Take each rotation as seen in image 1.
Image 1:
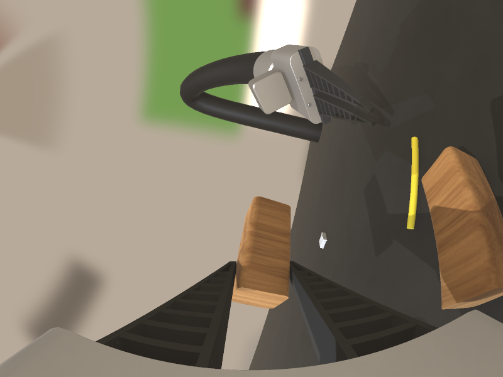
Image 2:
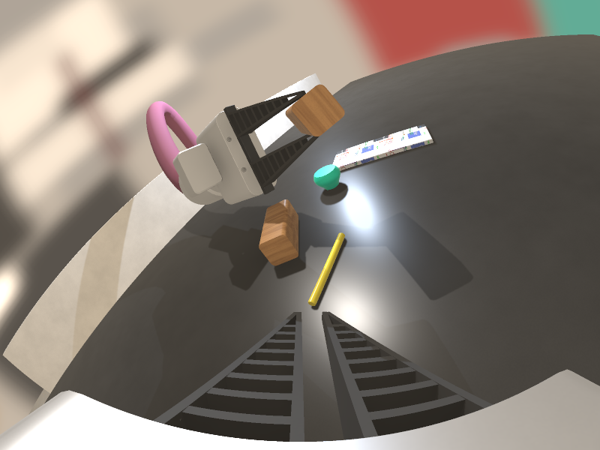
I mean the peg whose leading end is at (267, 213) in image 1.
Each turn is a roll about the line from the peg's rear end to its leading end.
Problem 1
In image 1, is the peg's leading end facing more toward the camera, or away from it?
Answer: away

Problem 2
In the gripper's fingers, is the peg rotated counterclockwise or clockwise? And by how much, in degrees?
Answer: clockwise, 17°
